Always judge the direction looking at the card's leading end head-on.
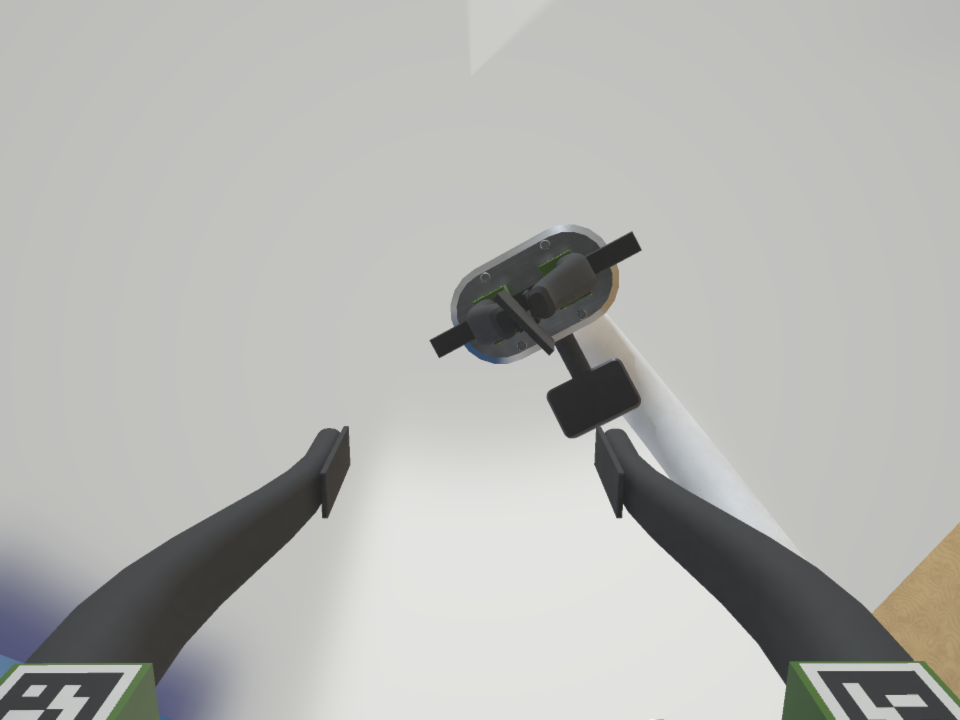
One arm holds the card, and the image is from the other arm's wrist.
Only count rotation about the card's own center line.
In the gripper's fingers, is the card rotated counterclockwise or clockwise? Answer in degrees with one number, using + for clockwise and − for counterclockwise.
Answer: -16.7

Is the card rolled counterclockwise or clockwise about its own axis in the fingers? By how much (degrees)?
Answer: 16.7° counterclockwise
